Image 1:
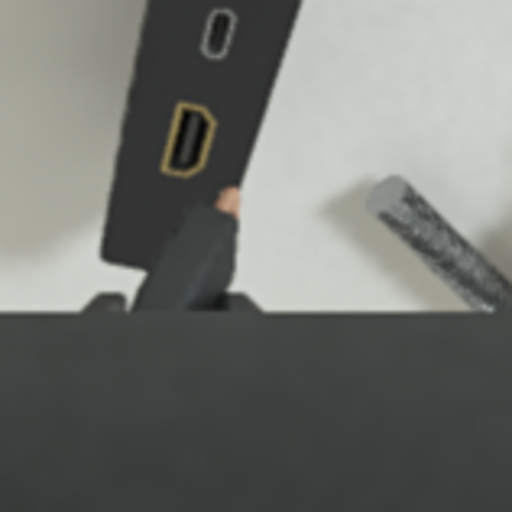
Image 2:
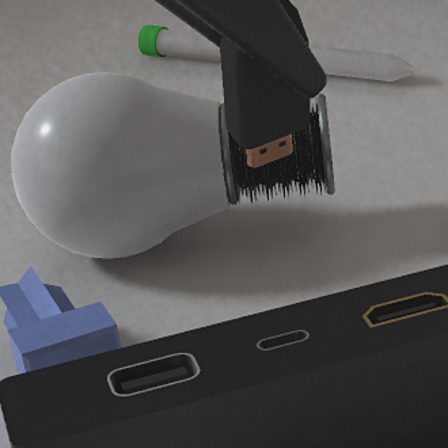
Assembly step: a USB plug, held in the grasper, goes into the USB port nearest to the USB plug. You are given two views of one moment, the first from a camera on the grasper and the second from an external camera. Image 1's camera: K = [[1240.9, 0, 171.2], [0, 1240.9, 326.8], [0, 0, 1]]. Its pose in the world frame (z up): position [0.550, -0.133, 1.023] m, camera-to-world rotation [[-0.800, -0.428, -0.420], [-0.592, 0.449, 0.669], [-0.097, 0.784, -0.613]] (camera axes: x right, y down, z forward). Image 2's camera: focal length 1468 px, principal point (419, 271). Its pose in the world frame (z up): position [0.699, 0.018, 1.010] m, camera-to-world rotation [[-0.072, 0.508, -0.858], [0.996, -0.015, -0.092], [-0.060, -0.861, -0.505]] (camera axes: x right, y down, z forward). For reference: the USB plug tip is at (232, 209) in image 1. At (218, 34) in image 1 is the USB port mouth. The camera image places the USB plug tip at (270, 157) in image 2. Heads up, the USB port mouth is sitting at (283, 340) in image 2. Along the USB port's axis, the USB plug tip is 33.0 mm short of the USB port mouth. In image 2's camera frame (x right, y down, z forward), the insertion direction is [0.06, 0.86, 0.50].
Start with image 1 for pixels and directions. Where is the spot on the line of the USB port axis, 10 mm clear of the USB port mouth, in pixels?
(213, 76)
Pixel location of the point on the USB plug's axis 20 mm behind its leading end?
(176, 303)
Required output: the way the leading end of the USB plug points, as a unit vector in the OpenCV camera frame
[0.39, -0.67, 0.63]
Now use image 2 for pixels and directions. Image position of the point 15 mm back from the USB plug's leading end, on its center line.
(266, 89)
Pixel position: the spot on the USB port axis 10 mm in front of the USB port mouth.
(276, 291)
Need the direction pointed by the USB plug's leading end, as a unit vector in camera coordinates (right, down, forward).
[-0.04, 0.67, 0.74]
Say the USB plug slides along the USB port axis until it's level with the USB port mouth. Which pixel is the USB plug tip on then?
(290, 322)
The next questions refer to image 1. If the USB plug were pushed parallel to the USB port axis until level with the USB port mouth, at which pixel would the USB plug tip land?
(246, 55)
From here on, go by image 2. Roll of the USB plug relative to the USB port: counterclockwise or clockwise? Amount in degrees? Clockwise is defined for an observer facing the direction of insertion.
counterclockwise, 10.3 degrees
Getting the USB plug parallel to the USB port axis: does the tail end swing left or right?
left
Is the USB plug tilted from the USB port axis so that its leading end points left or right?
left
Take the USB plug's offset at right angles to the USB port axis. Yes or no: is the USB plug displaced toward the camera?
No
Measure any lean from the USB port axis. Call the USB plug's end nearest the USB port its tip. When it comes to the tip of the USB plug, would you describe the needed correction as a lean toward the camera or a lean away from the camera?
Toward
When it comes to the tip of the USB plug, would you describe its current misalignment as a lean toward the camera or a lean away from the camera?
Away
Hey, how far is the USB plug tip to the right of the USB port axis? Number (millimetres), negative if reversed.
1.7
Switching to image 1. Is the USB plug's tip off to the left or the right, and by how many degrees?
The right, 17.9°
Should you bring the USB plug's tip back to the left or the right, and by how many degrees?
The left, 17.9°
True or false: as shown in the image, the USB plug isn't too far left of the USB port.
True
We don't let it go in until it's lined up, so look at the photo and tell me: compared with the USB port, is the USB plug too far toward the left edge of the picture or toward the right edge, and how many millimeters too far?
Toward the right edge, 4.7 mm
